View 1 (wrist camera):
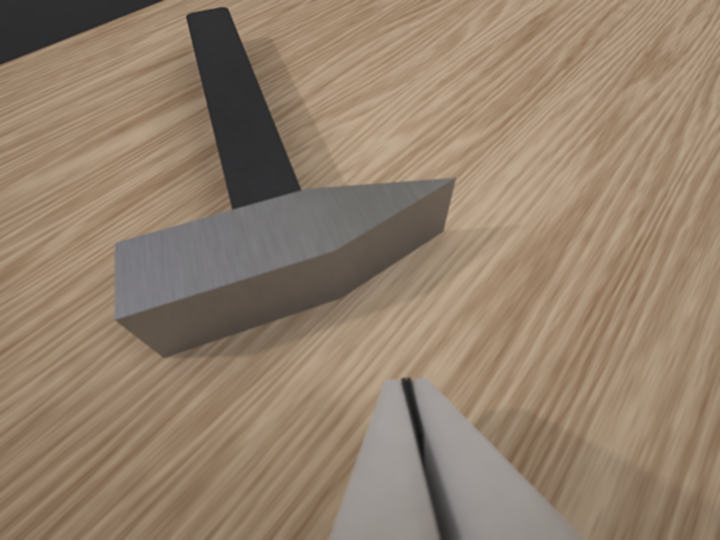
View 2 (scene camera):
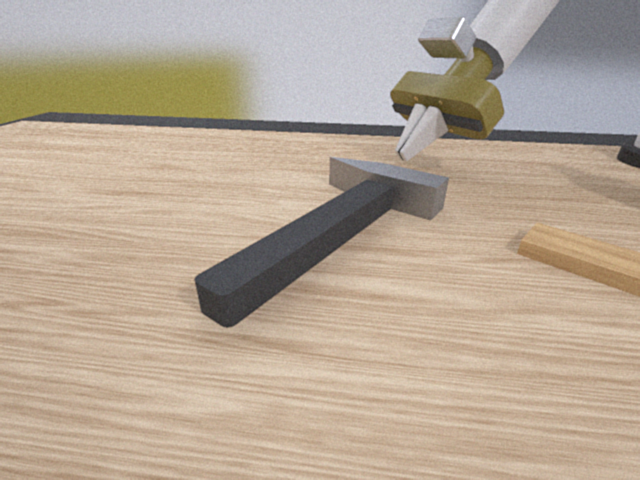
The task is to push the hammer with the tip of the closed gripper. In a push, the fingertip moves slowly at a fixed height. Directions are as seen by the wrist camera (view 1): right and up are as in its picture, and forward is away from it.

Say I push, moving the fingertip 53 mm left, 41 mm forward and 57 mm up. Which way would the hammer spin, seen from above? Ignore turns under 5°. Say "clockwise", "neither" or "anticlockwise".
neither
